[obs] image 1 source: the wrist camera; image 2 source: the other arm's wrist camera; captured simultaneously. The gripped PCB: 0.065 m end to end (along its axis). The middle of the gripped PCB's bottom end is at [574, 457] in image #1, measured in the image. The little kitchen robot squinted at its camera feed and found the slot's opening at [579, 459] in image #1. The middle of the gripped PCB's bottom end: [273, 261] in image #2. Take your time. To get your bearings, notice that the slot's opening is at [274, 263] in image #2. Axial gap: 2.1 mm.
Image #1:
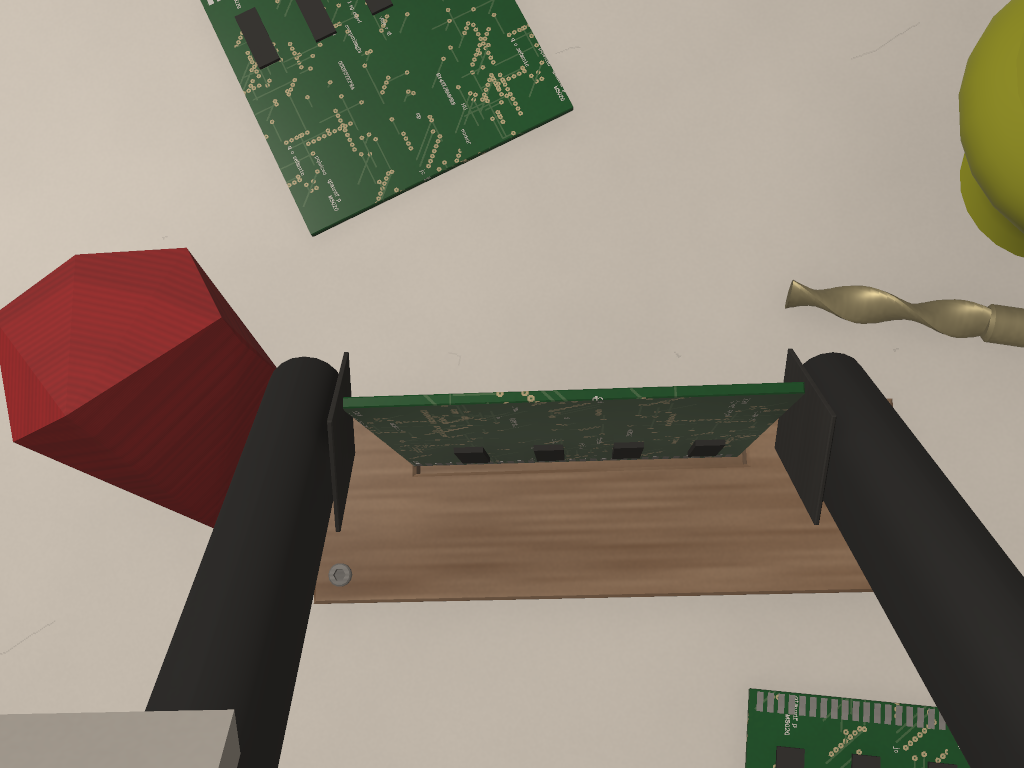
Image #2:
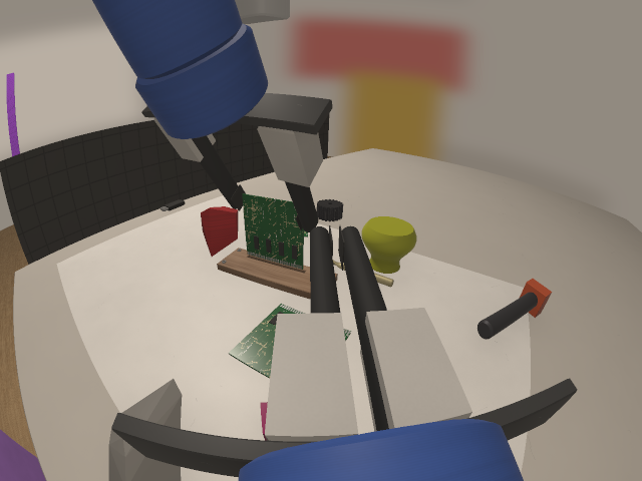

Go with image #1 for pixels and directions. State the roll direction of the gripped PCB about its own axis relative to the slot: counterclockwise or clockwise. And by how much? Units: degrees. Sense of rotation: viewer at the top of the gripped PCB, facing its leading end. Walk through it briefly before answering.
Across its leading end, its midline runs from [419, 462] to [731, 453]
Matched to the slot, that would run from [419, 462] to [731, 453]
So it's rolled about 0°
Answer: 0°

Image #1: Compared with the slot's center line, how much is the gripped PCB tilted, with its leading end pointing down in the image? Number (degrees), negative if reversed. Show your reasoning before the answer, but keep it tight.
Leading end at [574, 457]
50 mm back along its center line: [571, 414]
If it were straight, that would be at [570, 414]
The difference has a component of 0.1 px up in the image
At about 6.55 px/mm, that's 0.1 / 6.55 = 0.0 mm
Its top leans asin(0.0 / 50) = 0° that way
Answer: 0
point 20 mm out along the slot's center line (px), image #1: [579, 444]
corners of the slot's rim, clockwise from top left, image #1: [415, 454], [746, 444], [747, 463], [415, 473]
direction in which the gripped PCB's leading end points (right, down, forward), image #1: [0.07, 0.20, 0.98]
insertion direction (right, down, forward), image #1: [0.07, 0.20, 0.98]
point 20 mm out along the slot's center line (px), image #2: [274, 245]
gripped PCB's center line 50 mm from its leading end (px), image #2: [271, 214]
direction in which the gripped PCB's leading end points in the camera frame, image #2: [-0.04, 0.90, 0.44]
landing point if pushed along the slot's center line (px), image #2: [274, 263]
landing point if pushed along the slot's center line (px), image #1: [574, 459]

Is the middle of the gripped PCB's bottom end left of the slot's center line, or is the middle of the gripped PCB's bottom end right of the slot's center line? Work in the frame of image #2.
left
